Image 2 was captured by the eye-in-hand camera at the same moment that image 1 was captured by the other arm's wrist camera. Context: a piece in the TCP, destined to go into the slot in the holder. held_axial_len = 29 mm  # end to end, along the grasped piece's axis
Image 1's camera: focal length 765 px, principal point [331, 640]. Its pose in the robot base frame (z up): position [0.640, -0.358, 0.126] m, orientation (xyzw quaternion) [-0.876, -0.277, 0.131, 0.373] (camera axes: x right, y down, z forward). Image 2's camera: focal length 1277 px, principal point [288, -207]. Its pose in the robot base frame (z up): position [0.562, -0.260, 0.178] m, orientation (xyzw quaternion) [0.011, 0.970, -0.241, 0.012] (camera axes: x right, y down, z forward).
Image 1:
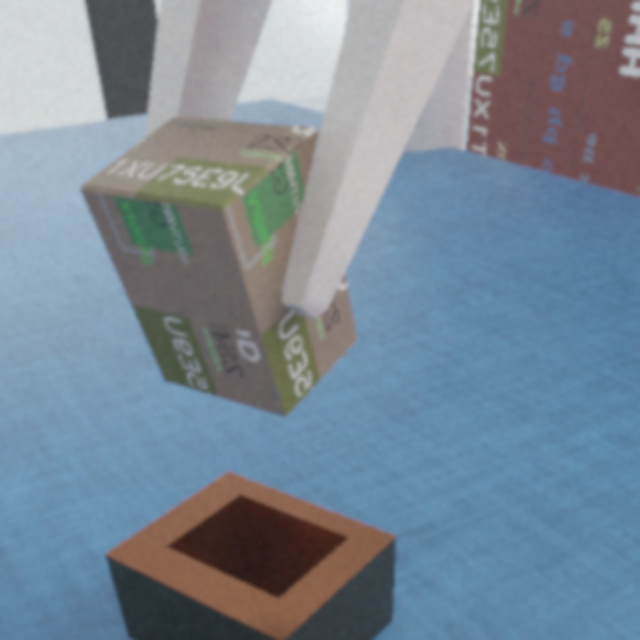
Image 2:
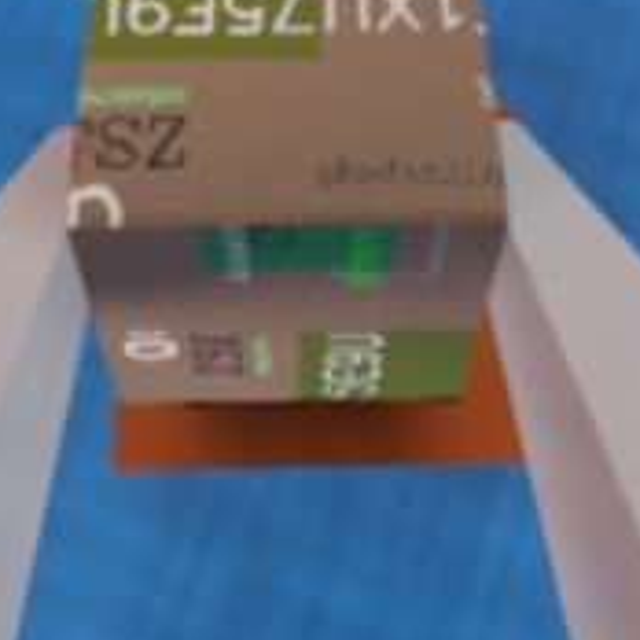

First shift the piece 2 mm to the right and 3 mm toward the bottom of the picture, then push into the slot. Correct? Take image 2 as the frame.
No. That move goes the wrong way. Swing the piece's back end 15 degrees toward the bottom of the picture, pivoting on its bottom. Move the piece 2 mm to the right and 3 mm toward the top of the picture. Then push it straight in.
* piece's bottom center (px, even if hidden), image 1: [260, 363]
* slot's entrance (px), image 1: [257, 542]
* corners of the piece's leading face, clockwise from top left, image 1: [169, 382], [238, 316], [354, 343], [286, 417]
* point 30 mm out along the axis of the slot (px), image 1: [240, 382]
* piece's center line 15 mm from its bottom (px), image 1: [230, 268]
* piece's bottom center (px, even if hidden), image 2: [288, 271]
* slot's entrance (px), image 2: [319, 289]
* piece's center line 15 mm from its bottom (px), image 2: [287, 179]
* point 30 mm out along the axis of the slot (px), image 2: [315, 240]
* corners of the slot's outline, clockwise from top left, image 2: [189, 184], [443, 179], [459, 402], [185, 407]
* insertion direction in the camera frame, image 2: [0.03, 0.47, 0.88]
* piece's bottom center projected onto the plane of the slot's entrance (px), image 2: [298, 317]
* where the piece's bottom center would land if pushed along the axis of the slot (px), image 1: [275, 539]
